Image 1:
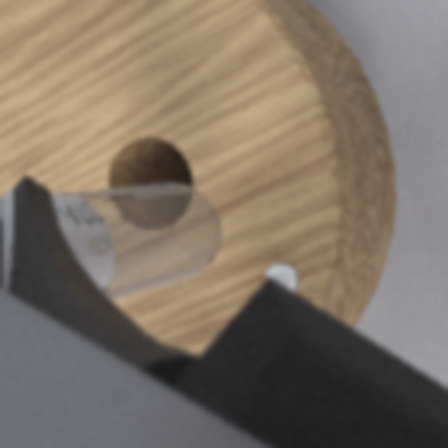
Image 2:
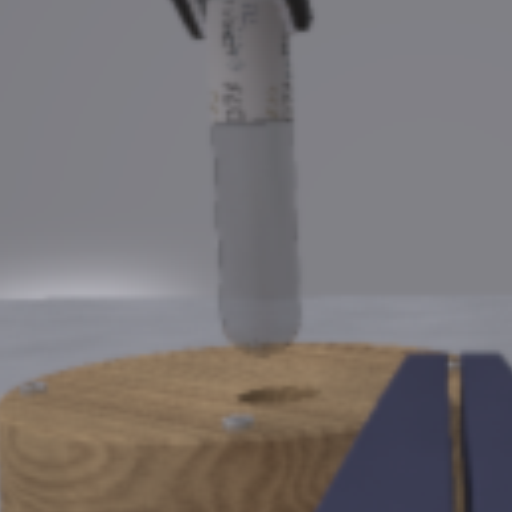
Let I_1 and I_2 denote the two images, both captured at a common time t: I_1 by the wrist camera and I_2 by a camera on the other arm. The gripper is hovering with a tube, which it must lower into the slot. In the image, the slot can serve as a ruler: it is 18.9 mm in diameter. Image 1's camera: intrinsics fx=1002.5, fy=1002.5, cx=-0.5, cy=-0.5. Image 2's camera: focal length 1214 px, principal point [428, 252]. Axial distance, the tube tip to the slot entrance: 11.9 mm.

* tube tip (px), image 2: [262, 355]
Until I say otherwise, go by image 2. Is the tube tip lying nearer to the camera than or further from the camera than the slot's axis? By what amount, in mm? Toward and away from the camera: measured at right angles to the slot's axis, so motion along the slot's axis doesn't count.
nearer, 14.9 mm
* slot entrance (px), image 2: [278, 395]
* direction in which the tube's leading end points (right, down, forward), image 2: [0.03, 1.00, 0.08]
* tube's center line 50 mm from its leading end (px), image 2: [252, 121]
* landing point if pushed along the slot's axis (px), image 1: [213, 222]
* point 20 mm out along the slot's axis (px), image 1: [106, 187]
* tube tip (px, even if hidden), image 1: [191, 227]
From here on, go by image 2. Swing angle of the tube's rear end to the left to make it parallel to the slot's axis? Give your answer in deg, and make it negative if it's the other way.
0.1
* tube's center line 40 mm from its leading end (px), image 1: [92, 247]
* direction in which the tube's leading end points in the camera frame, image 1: [0.54, 0.12, 0.84]
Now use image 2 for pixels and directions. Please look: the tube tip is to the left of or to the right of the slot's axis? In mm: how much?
left, 3.1 mm
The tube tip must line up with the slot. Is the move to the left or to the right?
right
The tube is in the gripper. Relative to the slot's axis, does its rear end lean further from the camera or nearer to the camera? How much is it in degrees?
further, 0.2°
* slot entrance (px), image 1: [149, 183]
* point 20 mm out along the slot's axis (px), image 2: [274, 308]
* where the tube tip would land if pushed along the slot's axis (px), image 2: [265, 409]
